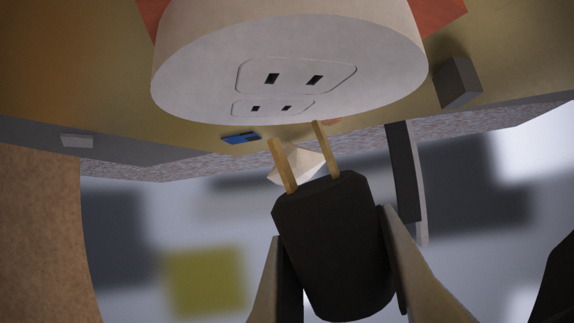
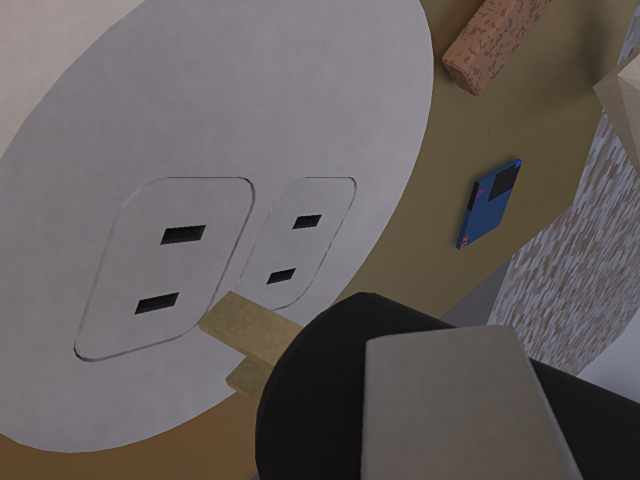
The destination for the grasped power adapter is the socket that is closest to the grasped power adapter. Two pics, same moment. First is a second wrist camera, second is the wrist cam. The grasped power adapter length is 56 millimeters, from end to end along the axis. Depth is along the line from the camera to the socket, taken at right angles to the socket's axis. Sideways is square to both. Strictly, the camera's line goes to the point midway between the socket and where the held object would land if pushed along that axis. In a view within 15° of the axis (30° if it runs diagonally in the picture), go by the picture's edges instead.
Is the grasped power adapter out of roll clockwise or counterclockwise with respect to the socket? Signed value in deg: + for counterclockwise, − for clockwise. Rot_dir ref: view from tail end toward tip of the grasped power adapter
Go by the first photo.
34.8

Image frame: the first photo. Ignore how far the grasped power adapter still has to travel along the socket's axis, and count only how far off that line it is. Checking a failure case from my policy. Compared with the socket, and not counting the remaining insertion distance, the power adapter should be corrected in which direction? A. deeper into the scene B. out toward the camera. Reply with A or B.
A

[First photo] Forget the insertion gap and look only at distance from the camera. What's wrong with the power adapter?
Too close to the camera.

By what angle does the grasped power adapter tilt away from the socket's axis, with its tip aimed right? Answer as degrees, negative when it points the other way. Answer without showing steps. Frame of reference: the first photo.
-15.9

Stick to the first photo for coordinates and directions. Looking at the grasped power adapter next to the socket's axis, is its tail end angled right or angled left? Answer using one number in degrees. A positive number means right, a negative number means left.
15.9

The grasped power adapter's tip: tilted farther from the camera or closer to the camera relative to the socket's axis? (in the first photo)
Closer

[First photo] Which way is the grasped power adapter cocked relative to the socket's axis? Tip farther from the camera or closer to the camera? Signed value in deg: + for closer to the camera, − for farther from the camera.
4.8
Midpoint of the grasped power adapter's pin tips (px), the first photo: [293, 129]
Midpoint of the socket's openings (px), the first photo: [293, 79]
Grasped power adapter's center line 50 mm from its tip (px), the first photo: [351, 284]
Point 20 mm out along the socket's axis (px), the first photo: [300, 149]
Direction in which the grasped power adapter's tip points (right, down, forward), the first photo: [-0.36, -0.93, -0.03]
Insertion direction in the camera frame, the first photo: [-0.09, -1.00, 0.04]
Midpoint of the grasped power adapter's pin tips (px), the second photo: [227, 338]
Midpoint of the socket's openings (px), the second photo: [170, 269]
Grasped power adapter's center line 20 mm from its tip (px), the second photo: [342, 403]
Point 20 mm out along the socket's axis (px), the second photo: [257, 355]
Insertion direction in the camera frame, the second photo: [-0.70, -0.56, 0.45]
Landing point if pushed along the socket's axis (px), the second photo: [166, 277]
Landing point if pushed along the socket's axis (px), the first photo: [288, 79]
